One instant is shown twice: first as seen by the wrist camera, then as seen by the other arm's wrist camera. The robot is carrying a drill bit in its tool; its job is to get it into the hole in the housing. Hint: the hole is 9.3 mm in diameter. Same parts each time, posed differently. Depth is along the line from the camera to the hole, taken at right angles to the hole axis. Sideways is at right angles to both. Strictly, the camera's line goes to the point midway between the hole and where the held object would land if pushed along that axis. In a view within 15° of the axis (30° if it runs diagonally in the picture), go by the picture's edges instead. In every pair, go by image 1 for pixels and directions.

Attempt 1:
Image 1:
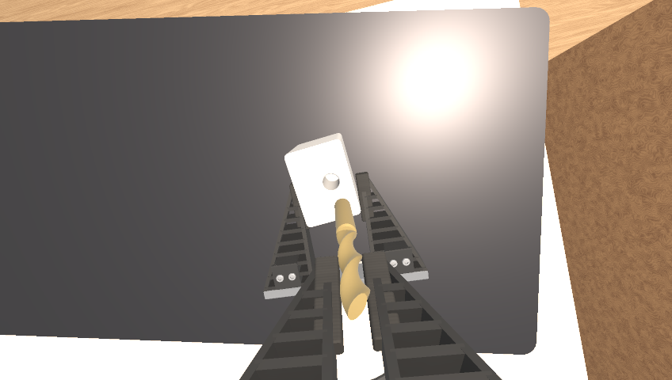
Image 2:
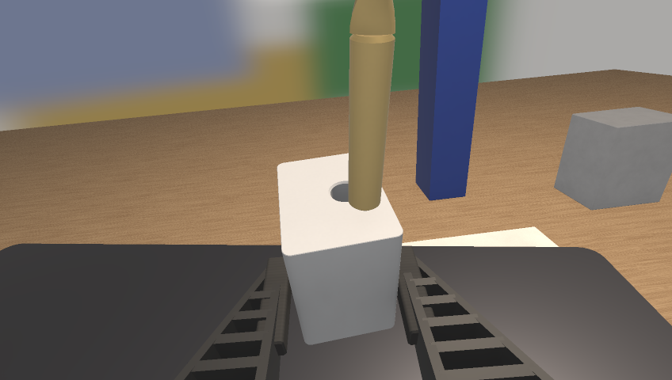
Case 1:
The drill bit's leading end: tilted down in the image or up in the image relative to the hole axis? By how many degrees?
down, 1 degree

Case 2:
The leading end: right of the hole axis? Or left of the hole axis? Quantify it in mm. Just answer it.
right, 6.3 mm

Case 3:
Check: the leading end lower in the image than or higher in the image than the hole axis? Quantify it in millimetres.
lower, 11.5 mm

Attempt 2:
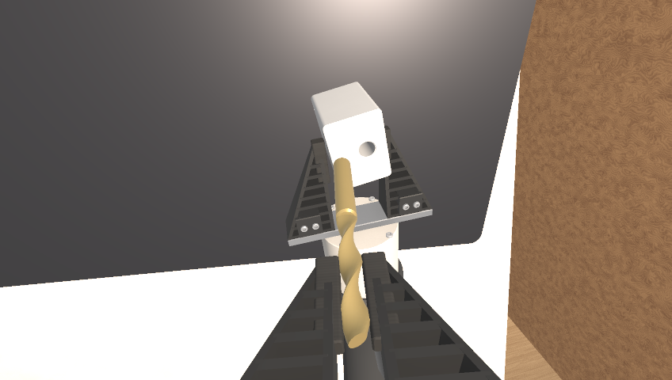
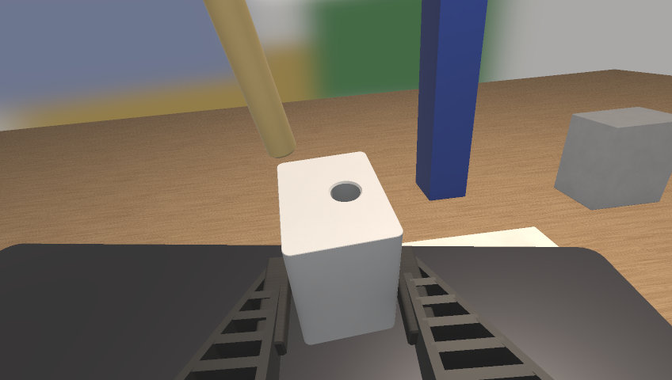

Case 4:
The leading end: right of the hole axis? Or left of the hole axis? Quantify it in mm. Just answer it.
left, 15.3 mm

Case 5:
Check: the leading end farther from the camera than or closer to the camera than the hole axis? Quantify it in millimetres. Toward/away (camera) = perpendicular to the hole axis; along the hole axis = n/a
closer, 8.3 mm

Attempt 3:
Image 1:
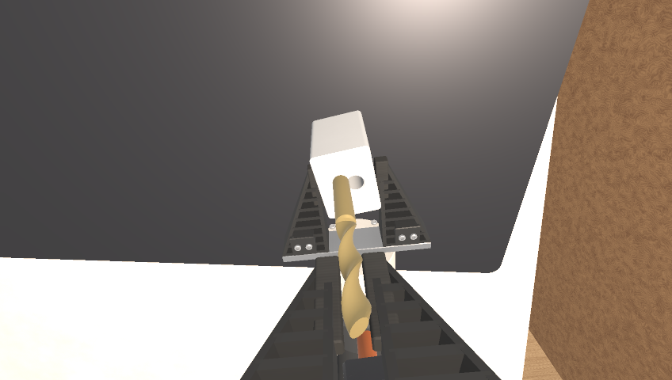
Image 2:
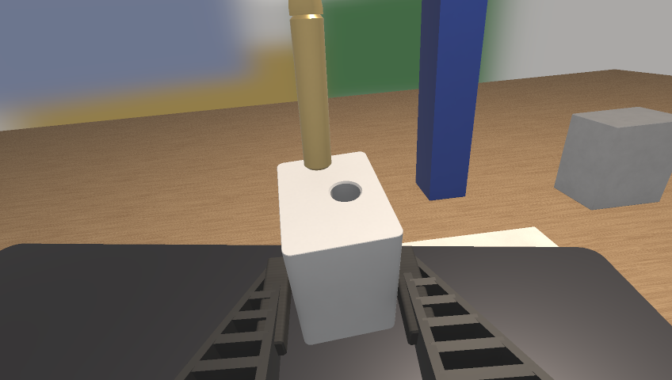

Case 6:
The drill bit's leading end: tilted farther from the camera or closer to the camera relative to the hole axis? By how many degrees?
farther, 10 degrees

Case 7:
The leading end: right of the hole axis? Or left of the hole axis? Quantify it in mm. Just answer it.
left, 7.8 mm

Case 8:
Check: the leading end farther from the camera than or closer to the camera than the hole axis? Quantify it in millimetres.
closer, 6.3 mm

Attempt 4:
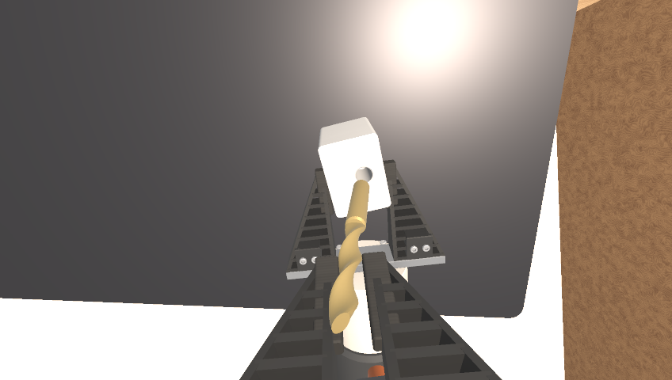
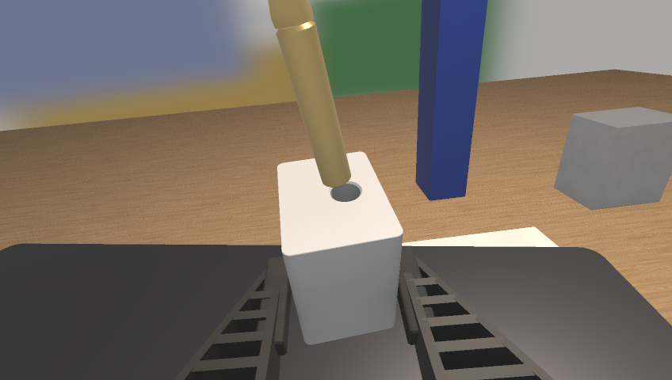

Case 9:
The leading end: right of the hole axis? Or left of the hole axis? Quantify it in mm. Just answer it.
left, 2.8 mm

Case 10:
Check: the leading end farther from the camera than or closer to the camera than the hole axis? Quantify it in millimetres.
farther, 2.9 mm

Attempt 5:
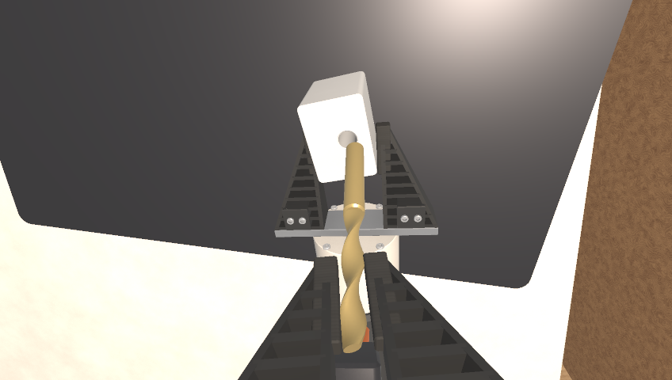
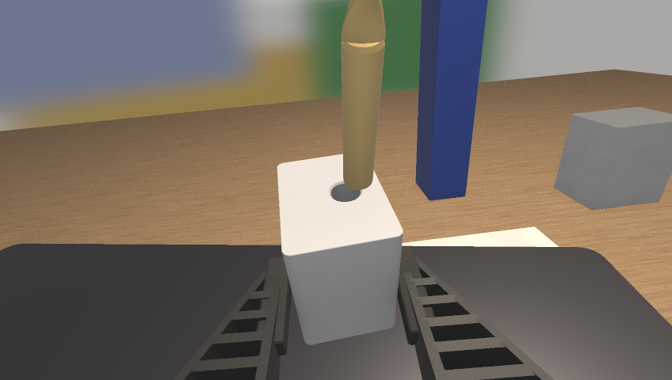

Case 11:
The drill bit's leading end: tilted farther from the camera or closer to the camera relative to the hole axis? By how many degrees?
closer, 12 degrees

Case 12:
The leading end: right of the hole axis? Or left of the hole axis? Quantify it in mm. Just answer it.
right, 4.2 mm

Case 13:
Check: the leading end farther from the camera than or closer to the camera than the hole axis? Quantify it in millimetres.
farther, 1.2 mm

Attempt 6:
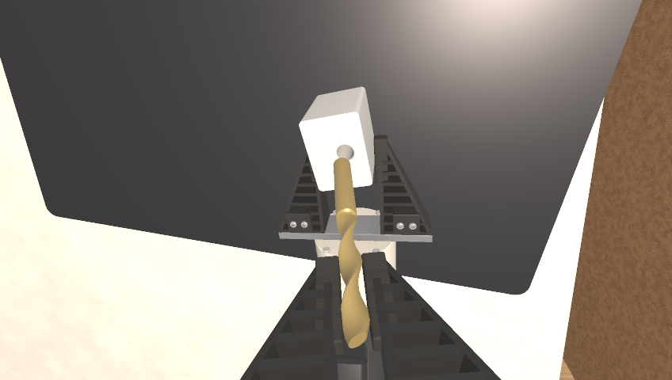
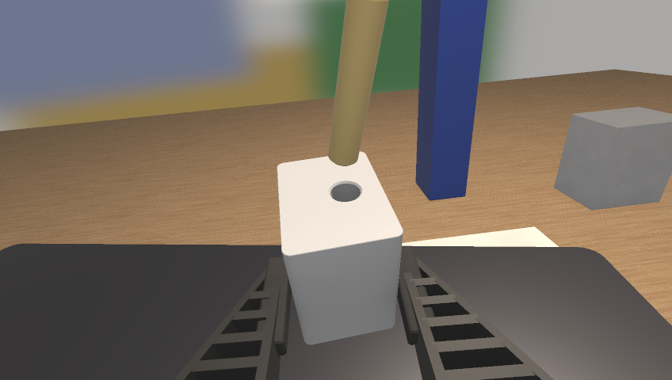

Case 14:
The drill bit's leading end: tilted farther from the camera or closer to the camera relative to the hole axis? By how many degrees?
0 degrees

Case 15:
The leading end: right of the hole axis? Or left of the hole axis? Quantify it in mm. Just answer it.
left, 0.2 mm

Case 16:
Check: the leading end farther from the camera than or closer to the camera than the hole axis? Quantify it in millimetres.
farther, 0.1 mm
